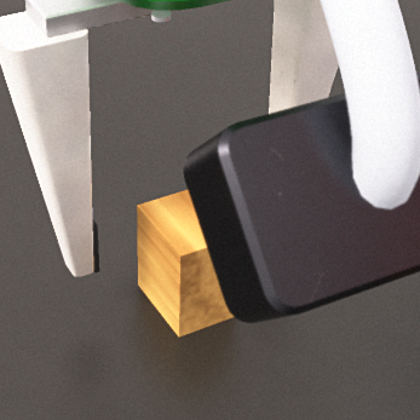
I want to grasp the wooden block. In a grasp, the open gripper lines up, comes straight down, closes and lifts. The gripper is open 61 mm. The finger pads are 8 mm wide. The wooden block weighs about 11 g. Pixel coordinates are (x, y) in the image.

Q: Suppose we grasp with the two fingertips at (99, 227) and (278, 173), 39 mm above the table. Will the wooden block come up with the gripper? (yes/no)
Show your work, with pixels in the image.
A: Way in: clear.
Between the pads: nothing. They close 6 mm short of it.
Answer: no
